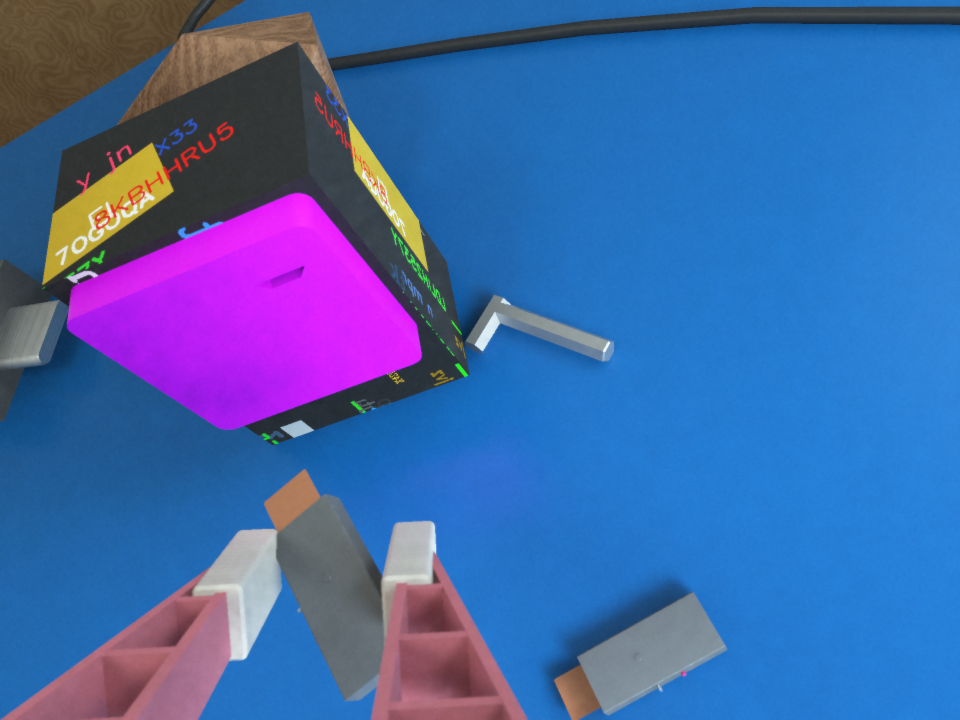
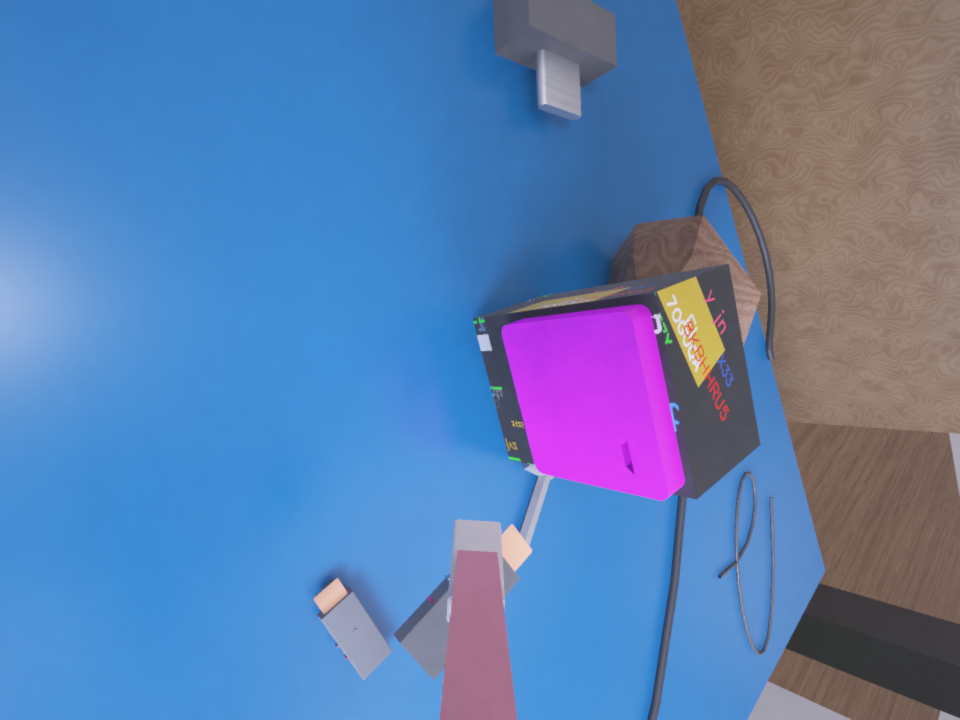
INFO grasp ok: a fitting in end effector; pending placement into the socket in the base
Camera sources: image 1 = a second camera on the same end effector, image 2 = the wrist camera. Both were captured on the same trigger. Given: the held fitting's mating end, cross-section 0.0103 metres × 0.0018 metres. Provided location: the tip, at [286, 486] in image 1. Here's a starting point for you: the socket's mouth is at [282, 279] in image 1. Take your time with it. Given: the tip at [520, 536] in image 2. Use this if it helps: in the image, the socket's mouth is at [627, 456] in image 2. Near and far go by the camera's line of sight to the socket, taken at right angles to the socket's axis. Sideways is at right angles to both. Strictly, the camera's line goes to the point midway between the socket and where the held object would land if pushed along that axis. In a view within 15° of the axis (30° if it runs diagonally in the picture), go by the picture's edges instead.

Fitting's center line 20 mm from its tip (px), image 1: [333, 577]
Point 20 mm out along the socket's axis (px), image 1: [287, 353]
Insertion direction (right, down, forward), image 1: [-0.18, -0.82, 0.55]
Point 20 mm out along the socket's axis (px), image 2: [587, 482]
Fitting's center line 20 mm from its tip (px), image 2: [468, 595]
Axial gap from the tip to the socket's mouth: 51.5 mm
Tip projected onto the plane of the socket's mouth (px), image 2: [635, 458]
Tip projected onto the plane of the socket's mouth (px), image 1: [275, 271]
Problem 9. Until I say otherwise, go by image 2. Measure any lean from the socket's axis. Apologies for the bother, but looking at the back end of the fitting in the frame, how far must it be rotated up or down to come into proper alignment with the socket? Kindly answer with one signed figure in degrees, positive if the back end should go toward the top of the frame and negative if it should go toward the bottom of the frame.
+13°
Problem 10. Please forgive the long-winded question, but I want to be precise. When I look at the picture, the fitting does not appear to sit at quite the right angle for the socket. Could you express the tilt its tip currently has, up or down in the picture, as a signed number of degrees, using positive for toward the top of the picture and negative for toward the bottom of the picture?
+13°
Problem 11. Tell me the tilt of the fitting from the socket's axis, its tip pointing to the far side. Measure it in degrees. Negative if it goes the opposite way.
-16
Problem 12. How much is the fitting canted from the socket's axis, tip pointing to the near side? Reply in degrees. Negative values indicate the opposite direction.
16
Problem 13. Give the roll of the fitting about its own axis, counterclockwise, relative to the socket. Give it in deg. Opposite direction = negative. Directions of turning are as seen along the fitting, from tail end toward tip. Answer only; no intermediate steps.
5
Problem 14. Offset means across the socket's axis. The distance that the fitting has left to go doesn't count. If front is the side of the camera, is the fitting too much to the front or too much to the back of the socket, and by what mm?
Too much to the front, 2.5 mm.
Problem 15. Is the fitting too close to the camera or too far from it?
Too close
